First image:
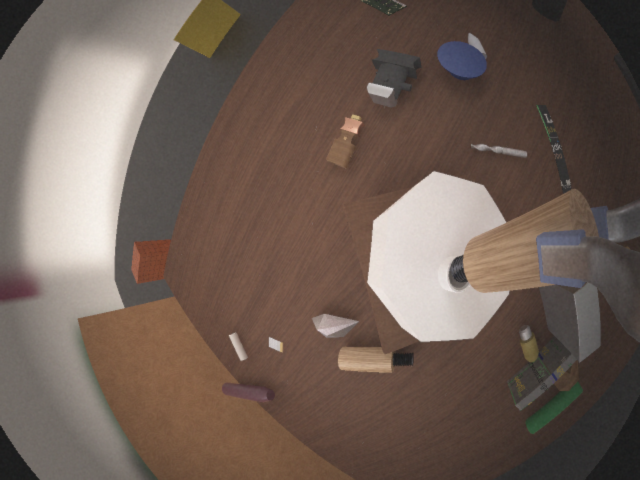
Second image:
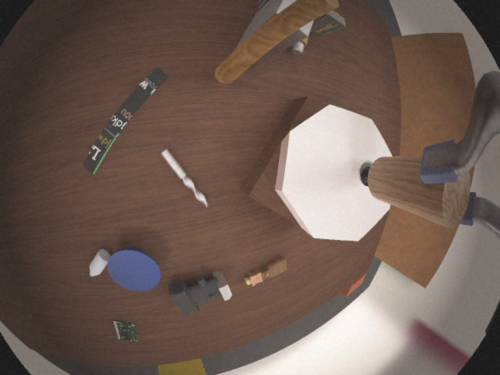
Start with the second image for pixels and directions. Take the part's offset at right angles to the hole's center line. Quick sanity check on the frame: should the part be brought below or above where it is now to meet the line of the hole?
Above
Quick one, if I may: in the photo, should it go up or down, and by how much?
Up, 2.8 mm
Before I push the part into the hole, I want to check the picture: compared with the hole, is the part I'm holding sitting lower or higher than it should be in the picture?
lower
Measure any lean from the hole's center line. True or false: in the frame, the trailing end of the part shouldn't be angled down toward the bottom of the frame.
True
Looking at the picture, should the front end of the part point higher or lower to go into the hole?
lower
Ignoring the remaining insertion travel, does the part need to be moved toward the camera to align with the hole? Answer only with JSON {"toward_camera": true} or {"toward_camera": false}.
{"toward_camera": false}
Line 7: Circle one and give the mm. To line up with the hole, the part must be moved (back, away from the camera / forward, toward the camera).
Back, away from the camera, 1.6 mm
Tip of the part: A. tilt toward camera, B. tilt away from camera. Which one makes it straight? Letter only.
A
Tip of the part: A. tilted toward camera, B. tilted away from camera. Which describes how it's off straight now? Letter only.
B
